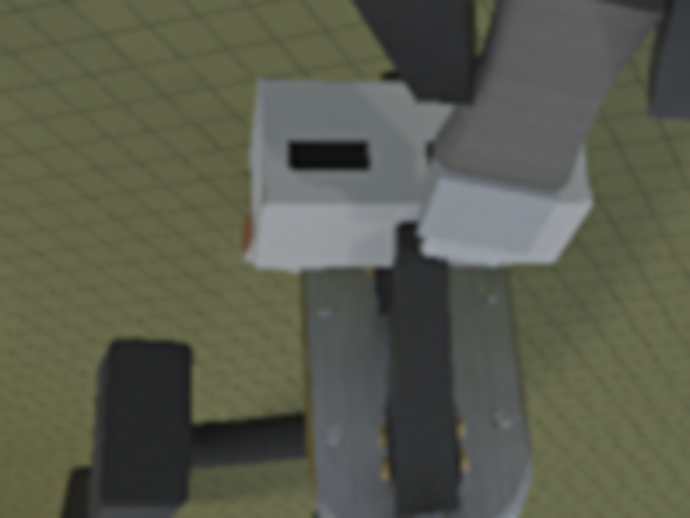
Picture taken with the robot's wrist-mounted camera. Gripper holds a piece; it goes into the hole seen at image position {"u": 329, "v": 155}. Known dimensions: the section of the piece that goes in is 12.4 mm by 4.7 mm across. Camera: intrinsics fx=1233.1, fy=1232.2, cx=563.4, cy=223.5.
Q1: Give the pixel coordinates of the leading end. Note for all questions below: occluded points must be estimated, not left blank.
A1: (460, 247)

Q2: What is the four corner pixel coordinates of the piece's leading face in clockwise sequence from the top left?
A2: (425, 229), (497, 241), (495, 266), (422, 253)

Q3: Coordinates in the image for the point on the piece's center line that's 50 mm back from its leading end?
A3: (544, 72)

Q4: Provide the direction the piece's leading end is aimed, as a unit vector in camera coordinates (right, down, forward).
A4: [-0.28, 0.46, 0.85]

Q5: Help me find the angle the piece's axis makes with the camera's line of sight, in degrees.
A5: 29°

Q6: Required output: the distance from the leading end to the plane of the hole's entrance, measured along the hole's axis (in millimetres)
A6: 5.1 mm

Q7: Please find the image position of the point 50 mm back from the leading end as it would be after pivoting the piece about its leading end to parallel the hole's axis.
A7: (540, 87)

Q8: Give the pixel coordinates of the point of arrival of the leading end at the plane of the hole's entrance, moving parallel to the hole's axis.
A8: (454, 260)

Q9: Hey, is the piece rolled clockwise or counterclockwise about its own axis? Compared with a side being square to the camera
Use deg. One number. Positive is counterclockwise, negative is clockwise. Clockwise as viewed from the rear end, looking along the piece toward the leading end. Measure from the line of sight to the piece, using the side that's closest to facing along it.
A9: 17

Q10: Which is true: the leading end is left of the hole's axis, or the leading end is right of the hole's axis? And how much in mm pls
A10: Right, 24.8 mm

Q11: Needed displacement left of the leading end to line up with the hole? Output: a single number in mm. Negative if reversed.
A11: 24.8

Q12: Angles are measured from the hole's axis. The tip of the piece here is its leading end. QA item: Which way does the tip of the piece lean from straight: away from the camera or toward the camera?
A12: The tip leans 3° toward the camera.

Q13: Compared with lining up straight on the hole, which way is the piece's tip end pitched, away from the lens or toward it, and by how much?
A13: Toward the lens, 3°

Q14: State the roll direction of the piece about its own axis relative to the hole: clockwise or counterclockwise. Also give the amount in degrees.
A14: Clockwise, 12°

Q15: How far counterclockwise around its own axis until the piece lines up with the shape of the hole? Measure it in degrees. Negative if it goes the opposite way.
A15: 12

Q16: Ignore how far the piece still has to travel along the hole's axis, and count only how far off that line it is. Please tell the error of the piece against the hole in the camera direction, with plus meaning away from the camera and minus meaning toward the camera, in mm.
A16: -10.8 mm

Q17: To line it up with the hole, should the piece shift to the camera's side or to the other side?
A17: the other side

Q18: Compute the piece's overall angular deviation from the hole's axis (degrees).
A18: 3°
